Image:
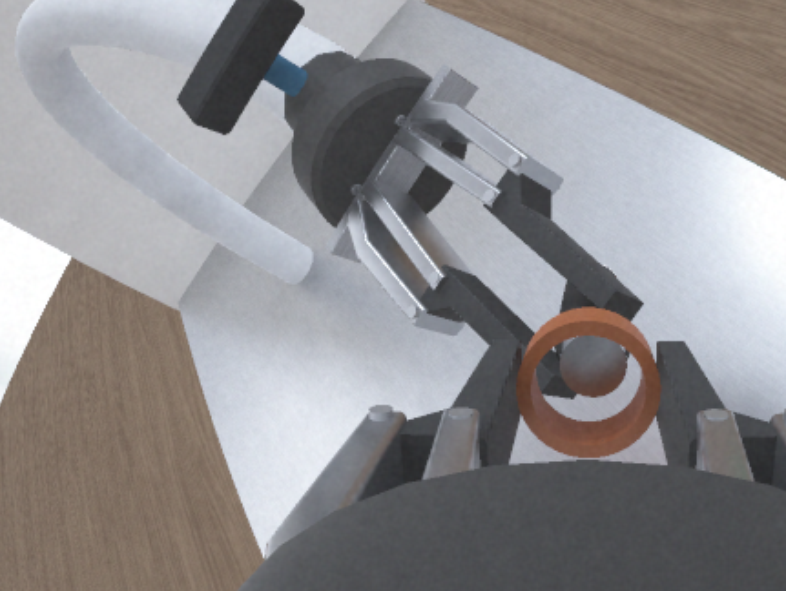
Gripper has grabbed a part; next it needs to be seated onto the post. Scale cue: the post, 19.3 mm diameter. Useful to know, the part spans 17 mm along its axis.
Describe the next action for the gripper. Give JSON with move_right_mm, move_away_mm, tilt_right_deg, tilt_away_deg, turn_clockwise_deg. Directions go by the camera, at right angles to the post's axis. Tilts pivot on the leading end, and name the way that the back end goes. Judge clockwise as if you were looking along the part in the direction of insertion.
{"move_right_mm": 1.3, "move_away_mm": 1.6, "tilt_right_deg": 0, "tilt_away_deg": 0, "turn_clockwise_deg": 0}
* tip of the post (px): (593, 365)
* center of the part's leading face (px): (588, 372)
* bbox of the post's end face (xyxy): [559, 333, 626, 397]
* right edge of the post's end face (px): (626, 365)
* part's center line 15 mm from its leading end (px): (588, 389)
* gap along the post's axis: 11.9 mm
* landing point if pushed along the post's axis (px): (588, 360)
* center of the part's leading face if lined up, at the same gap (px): (593, 377)
